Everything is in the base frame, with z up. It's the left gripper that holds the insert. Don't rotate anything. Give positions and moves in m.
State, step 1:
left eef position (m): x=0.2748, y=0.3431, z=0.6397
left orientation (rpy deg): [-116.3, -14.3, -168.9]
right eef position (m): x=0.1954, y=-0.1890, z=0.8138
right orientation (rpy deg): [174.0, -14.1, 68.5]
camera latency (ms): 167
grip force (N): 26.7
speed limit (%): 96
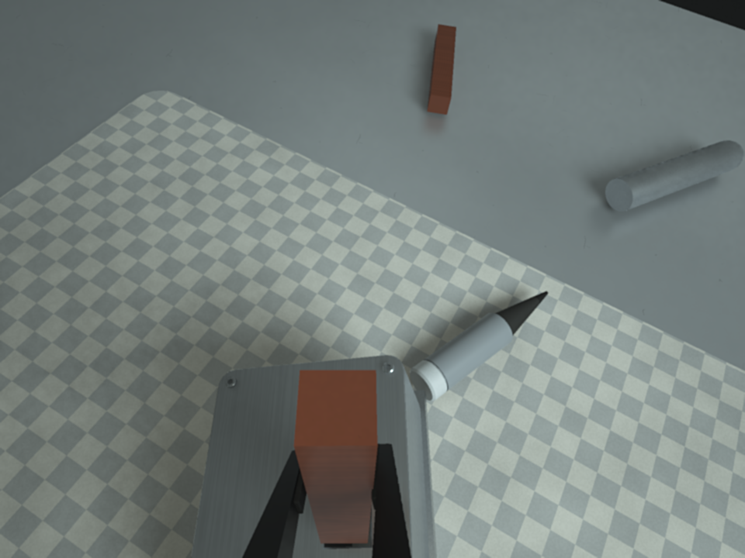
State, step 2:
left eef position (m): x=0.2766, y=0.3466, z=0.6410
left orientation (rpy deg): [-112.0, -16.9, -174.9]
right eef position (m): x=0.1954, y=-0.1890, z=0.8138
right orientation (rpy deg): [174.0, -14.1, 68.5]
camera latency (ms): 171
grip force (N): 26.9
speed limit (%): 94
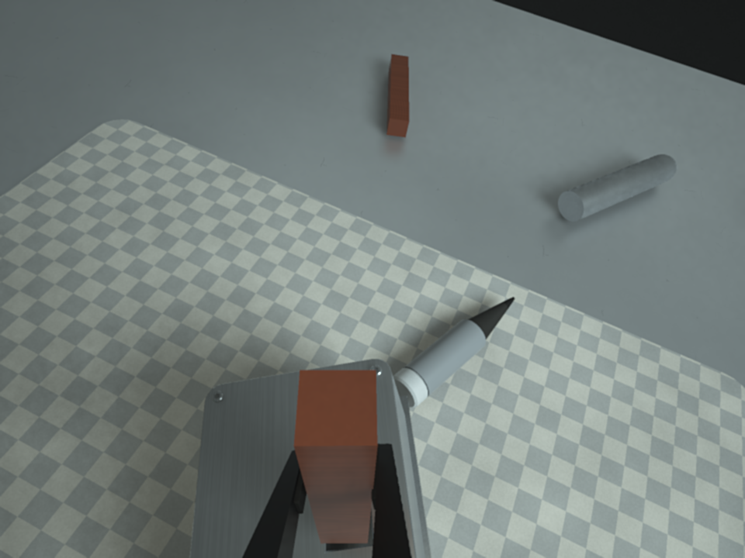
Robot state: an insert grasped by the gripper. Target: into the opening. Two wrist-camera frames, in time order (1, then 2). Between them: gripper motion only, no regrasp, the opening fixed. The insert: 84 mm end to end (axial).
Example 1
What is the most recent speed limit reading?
94%
